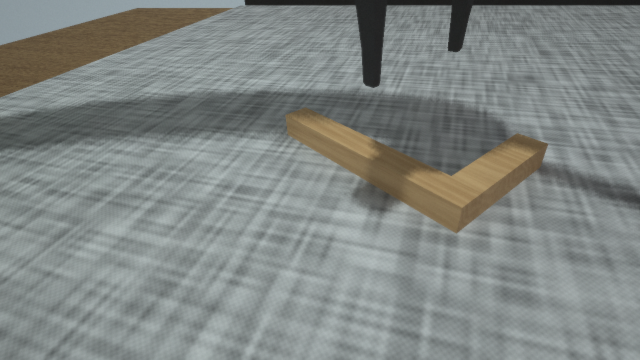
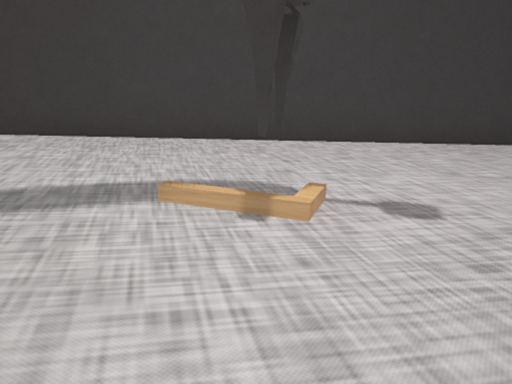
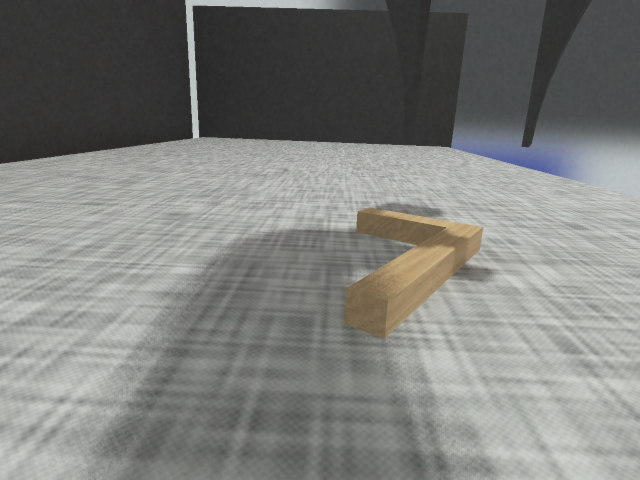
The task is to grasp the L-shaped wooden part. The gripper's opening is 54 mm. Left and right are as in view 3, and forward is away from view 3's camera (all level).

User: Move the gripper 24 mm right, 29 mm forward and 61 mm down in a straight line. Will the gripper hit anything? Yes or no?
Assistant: Yes
